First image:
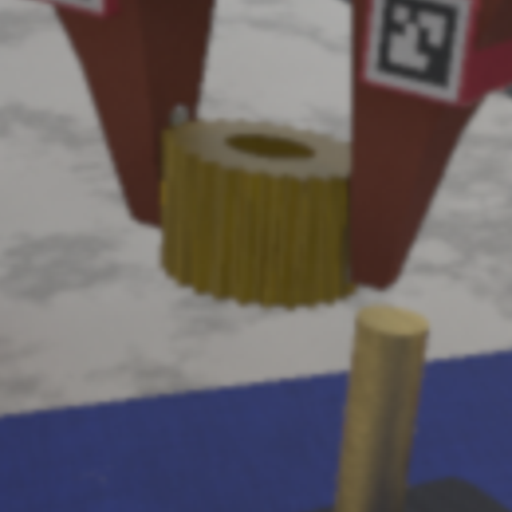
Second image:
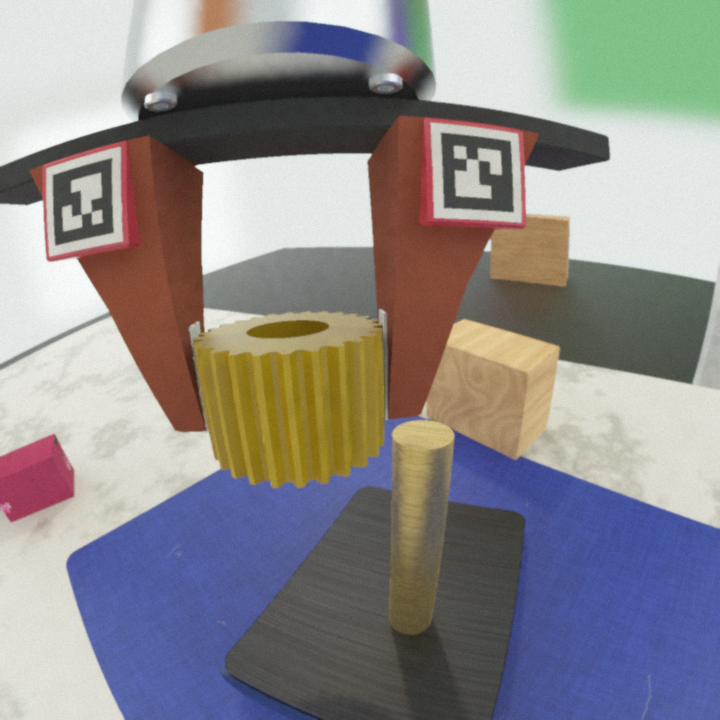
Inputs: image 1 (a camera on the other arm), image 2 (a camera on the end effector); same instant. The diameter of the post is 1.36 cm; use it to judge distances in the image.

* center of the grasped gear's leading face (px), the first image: [261, 273]
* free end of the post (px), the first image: [392, 319]
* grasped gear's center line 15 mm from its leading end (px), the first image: [267, 194]
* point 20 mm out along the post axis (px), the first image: [406, 213]
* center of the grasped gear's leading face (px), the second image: [298, 437]
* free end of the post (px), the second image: [423, 434]
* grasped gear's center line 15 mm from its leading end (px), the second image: [291, 370]
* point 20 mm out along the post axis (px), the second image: [425, 345]
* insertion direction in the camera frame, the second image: [0.03, 0.96, 0.29]
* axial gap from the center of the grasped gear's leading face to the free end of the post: 1.4 mm
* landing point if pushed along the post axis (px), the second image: [298, 443]
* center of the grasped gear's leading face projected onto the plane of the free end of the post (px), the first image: [260, 280]
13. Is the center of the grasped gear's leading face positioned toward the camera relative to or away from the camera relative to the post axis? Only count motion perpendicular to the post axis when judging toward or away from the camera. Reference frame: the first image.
away
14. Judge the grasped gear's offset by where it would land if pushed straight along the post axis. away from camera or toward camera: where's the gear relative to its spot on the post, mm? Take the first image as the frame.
away from camera, 11.1 mm
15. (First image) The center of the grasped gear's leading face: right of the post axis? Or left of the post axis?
left
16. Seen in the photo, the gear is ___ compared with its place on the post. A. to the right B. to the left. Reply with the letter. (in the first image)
B
